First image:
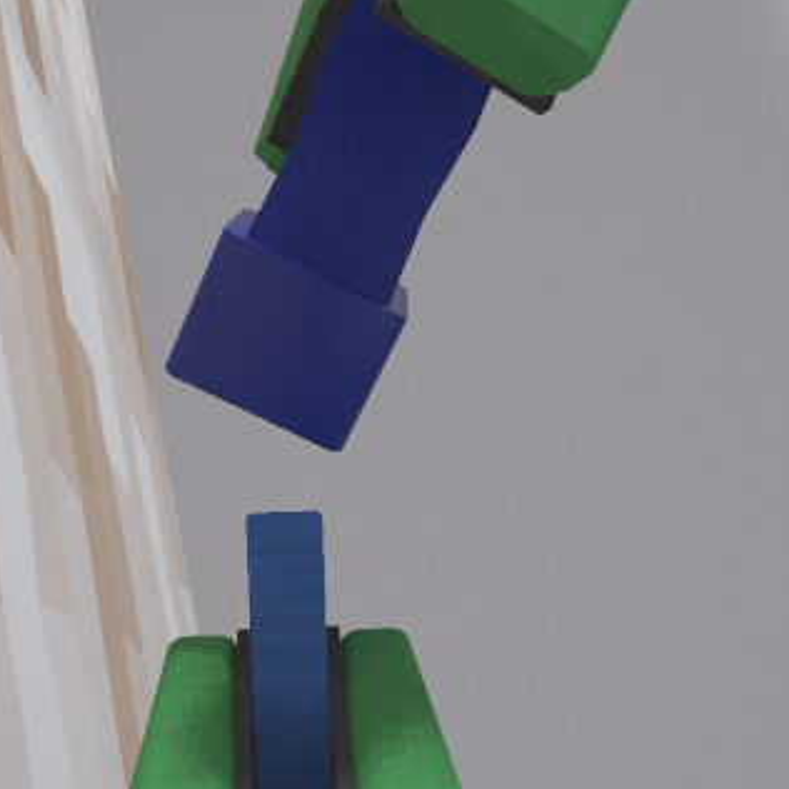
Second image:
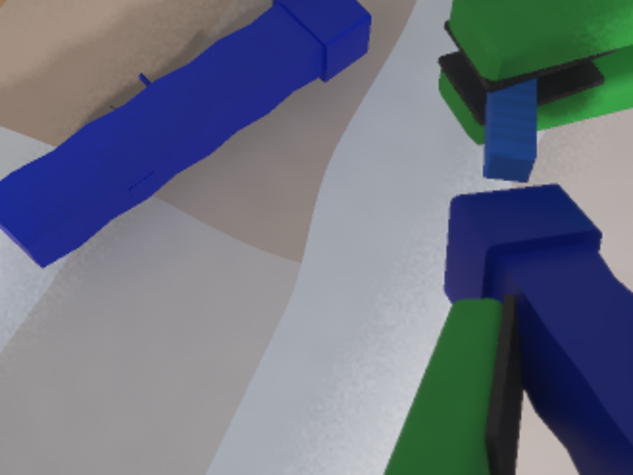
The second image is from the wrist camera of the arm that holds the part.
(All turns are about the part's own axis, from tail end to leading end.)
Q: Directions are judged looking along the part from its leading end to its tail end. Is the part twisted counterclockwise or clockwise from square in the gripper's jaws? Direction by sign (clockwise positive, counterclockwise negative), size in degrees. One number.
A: -12

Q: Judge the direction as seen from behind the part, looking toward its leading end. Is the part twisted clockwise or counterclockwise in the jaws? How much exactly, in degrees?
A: 12 degrees clockwise

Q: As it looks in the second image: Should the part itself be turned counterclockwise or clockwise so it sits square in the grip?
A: counterclockwise

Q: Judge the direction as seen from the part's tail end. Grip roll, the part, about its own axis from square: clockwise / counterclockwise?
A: clockwise
